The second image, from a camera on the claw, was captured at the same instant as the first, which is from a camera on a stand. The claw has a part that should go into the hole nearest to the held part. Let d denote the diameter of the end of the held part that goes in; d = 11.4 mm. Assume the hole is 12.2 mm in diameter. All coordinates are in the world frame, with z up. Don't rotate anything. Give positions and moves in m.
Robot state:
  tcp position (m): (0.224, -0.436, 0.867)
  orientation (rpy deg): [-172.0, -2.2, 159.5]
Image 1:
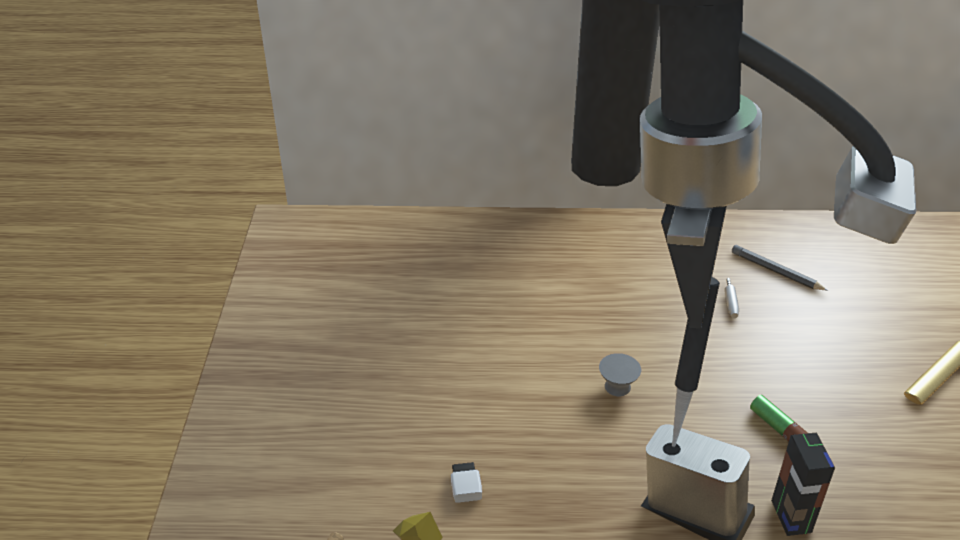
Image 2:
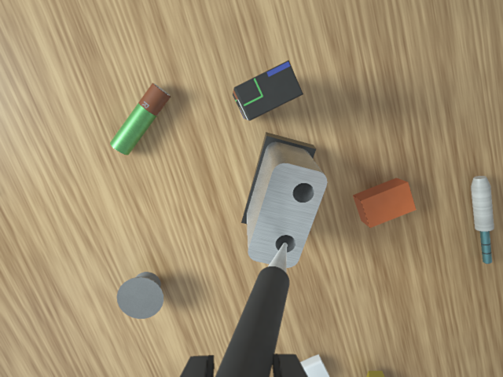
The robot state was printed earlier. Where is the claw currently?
(0.224, -0.436, 0.867)
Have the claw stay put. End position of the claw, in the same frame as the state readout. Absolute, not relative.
(0.224, -0.436, 0.867)
